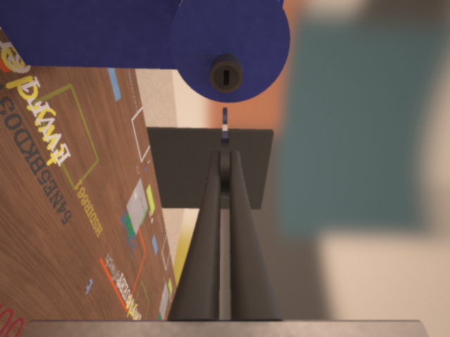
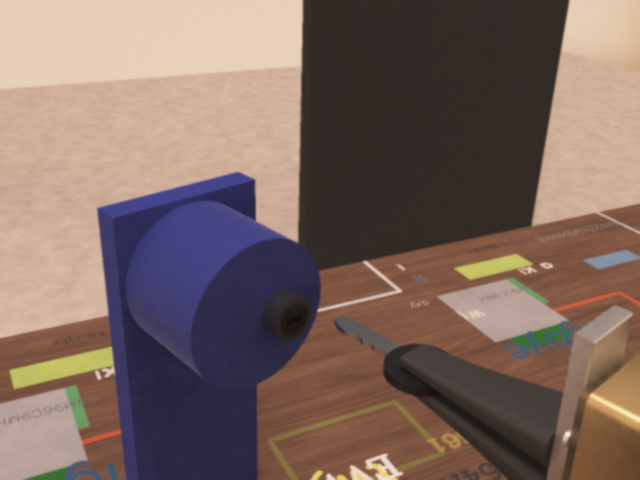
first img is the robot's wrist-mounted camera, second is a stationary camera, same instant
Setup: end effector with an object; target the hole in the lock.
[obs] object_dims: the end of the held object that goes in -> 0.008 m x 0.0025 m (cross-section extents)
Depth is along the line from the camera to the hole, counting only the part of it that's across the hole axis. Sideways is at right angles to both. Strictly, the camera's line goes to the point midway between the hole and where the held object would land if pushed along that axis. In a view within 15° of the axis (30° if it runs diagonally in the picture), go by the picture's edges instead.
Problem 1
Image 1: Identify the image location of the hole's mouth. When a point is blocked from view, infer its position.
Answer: (226, 77)
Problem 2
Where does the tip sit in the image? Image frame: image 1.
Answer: (224, 109)
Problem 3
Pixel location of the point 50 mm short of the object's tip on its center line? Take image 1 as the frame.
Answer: (224, 182)
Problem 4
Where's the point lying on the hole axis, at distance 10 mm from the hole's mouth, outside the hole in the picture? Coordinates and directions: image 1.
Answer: (226, 87)
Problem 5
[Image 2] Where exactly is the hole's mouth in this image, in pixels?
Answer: (294, 320)
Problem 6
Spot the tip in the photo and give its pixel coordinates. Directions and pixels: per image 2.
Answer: (336, 320)
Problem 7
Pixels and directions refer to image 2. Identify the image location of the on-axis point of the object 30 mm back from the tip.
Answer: (394, 353)
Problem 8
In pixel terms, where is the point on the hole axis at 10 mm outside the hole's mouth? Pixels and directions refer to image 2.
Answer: (311, 330)
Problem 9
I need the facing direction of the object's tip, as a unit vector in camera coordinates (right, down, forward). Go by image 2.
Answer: [-0.68, -0.33, 0.65]
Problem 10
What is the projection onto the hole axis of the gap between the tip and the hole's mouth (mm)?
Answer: 10.1 mm
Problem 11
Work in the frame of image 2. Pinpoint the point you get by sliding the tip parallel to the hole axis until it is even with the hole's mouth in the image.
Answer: (319, 309)
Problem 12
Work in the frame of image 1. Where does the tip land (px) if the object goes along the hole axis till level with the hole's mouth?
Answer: (224, 98)
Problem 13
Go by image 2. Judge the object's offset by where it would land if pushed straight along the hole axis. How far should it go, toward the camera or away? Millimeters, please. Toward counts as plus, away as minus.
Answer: +9.9 mm
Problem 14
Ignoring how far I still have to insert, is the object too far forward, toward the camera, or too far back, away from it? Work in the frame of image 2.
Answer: It's too far back.
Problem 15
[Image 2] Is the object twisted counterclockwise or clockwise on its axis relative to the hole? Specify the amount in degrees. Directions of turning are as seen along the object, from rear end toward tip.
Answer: counterclockwise, 2°
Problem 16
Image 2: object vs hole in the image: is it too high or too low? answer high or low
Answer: high
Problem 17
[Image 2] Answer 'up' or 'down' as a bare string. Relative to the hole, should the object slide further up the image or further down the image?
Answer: down
